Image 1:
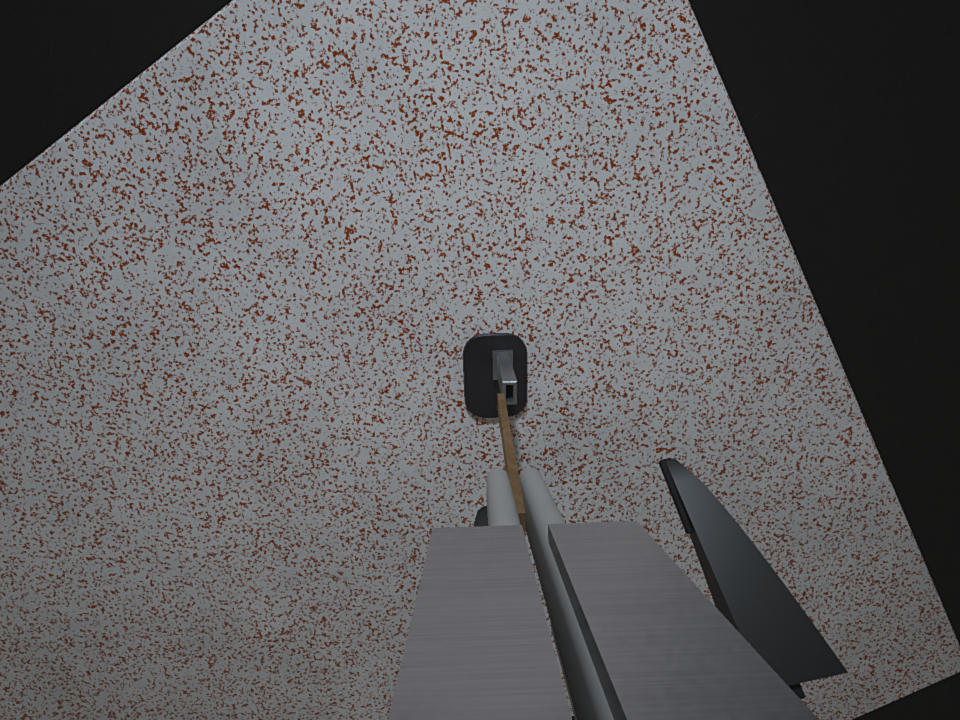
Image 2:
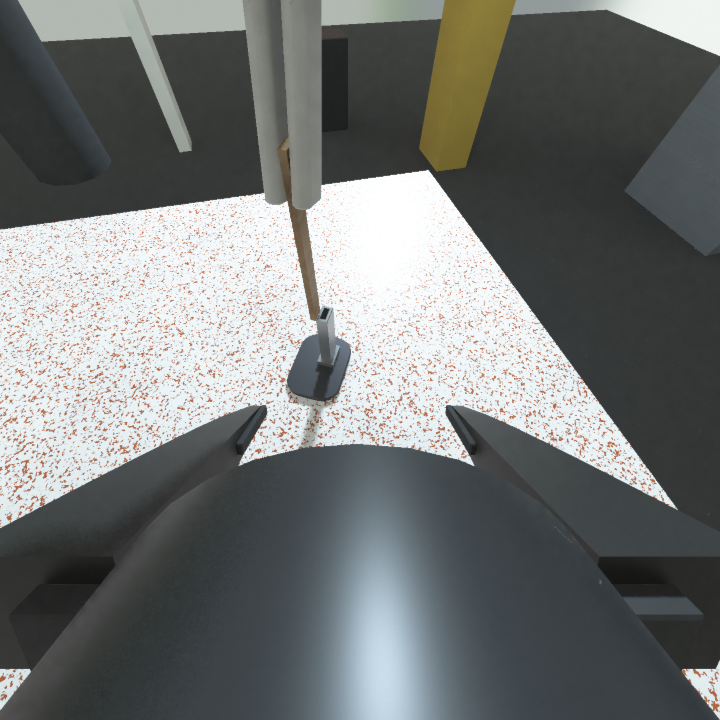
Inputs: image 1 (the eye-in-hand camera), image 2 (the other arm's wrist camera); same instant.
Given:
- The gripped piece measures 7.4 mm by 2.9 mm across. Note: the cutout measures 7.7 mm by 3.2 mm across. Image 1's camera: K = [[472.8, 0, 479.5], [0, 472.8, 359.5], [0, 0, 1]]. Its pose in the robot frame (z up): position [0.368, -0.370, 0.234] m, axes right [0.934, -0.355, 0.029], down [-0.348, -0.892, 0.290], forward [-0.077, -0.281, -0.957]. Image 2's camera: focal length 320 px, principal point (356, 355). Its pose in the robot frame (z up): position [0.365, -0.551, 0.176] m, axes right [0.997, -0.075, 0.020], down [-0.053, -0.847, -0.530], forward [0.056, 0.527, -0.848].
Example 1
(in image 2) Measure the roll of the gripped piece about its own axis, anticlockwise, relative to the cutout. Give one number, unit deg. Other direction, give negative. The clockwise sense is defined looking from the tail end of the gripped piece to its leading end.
0

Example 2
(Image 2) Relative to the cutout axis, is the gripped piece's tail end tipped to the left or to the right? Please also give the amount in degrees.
1° left

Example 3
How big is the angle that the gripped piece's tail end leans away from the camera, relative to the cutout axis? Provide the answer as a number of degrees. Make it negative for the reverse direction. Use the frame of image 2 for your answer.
-1

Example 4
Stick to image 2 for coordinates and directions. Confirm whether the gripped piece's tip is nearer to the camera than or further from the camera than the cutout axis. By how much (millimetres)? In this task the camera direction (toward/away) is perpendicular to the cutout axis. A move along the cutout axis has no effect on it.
1.3 mm nearer

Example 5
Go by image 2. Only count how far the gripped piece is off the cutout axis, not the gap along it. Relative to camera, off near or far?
Near

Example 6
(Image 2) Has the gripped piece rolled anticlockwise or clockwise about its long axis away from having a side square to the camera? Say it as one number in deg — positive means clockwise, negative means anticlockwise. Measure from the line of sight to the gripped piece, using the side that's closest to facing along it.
26
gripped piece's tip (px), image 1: (500, 401)
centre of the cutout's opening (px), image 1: (509, 393)
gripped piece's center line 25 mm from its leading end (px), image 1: (504, 427)
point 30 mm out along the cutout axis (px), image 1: (517, 422)
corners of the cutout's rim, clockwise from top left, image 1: (506, 385), (513, 384), (513, 401), (506, 401)
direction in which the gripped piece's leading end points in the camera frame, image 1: [-0.02, -0.31, 0.95]
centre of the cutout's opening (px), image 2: (324, 313)
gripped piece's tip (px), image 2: (315, 315)
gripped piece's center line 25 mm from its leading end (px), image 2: (309, 280)
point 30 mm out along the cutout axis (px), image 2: (320, 270)
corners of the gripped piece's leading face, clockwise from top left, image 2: (315, 309), (320, 310), (315, 321), (310, 320)
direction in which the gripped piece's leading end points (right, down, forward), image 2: [0.00, 0.51, 0.86]
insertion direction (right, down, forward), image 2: [-0.02, 0.53, 0.85]
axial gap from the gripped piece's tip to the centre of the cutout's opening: 1.2 mm
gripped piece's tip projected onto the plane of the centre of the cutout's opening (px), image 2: (315, 316)
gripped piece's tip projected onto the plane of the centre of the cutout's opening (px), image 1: (500, 400)
